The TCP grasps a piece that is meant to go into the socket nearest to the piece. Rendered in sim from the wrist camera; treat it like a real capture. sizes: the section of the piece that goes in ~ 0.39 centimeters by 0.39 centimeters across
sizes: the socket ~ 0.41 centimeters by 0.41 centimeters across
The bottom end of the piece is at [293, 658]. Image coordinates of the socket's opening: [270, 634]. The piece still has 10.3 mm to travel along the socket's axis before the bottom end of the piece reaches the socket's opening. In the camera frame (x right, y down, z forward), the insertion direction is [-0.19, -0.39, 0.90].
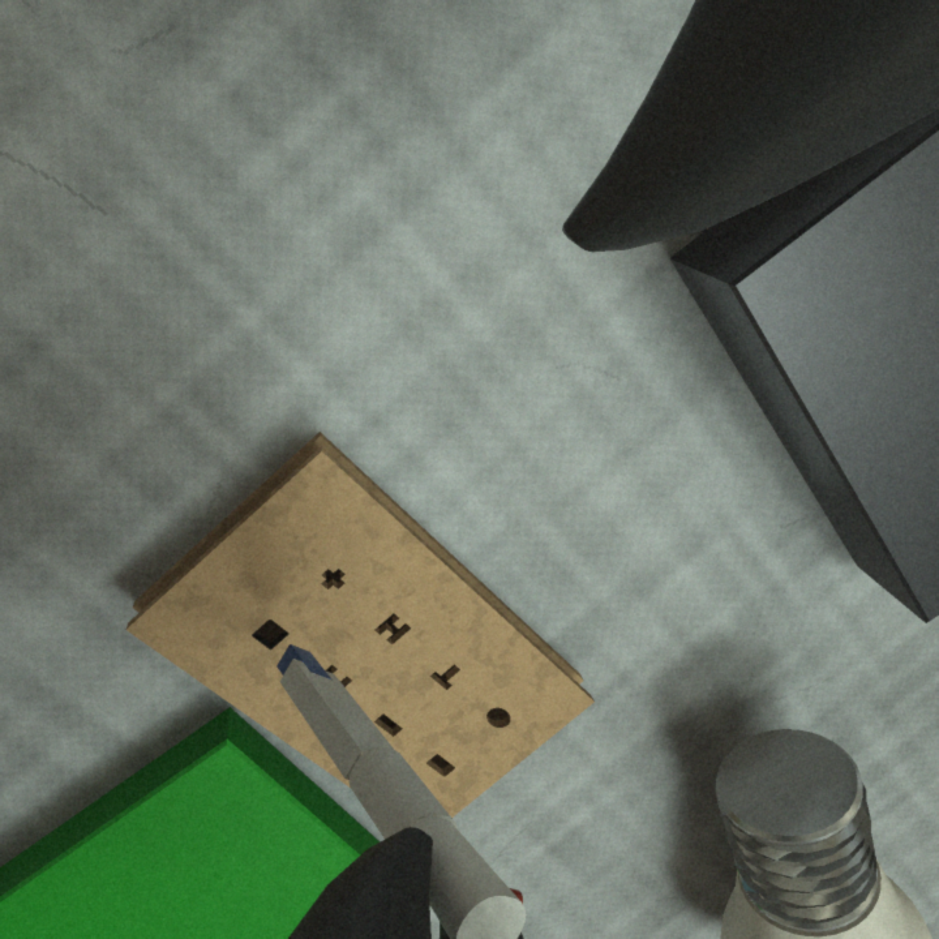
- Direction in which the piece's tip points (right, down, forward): [-0.49, -0.25, 0.84]
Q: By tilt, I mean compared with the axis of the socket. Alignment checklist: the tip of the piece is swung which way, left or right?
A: left
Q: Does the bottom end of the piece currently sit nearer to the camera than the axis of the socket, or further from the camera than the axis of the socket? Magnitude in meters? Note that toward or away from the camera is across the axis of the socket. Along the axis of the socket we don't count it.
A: Nearer, 0.0025 m
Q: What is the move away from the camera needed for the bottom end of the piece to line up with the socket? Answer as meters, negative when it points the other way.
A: +0.0025
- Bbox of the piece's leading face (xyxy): [275, 643, 310, 674]
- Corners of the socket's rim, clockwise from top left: [251, 635], [270, 618], [289, 633], [270, 650]
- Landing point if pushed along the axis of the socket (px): [293, 620]
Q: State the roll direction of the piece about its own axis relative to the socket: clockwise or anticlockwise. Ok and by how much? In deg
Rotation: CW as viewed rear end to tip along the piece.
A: Anticlockwise, 11.7°
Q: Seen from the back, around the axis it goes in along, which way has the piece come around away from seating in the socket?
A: Counterclockwise
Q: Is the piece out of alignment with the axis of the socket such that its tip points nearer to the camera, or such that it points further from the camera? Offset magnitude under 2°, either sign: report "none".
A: Further
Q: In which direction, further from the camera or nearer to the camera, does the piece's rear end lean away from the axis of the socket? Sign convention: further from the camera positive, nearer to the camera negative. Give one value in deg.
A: -8.0
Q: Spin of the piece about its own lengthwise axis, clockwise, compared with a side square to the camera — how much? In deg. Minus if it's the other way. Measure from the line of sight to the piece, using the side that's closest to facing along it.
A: -27.2
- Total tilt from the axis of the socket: 19.4°
